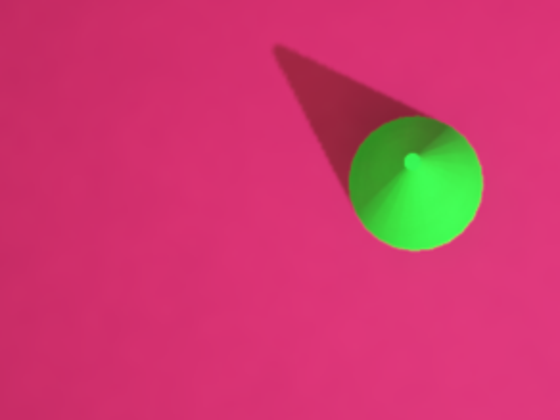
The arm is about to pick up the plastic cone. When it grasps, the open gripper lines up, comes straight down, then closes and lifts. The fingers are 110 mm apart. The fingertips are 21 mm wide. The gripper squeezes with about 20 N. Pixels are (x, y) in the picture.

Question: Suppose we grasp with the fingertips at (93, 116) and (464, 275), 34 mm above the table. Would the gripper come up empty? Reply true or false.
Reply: true
